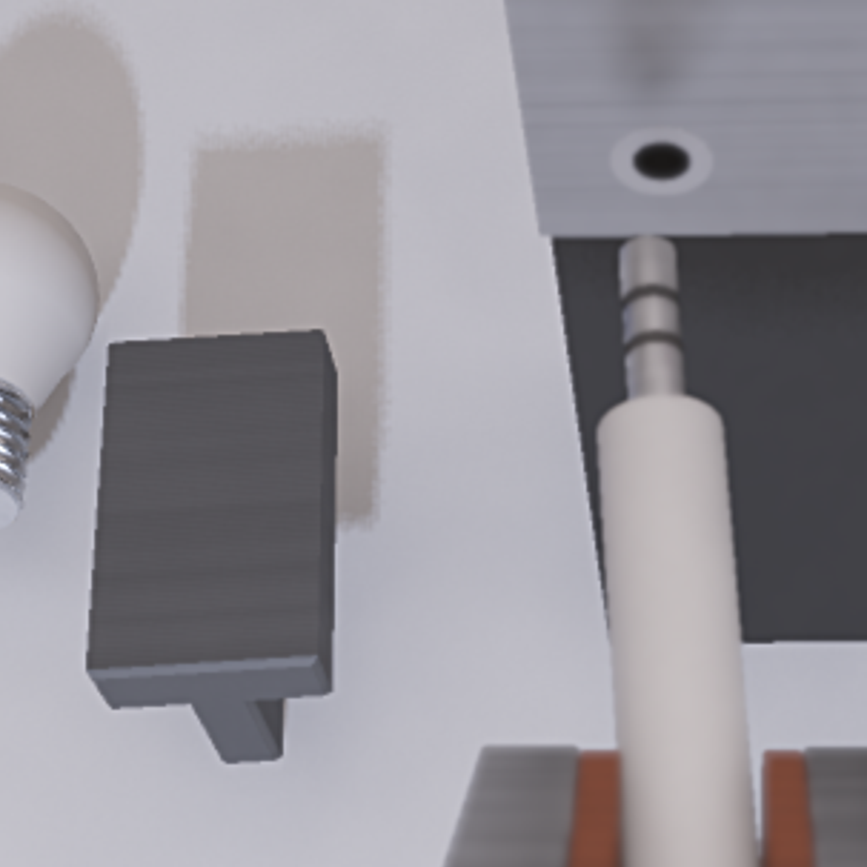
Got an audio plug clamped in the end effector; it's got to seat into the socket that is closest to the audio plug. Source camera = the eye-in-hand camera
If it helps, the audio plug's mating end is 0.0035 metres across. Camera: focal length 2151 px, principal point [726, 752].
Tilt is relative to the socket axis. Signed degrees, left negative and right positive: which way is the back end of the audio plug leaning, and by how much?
+4°

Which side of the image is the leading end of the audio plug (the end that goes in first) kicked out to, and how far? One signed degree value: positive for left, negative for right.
4°

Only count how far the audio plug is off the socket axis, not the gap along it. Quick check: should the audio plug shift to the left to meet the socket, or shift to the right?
It should shift to the right.

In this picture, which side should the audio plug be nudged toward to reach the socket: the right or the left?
It should be nudged toward the right.
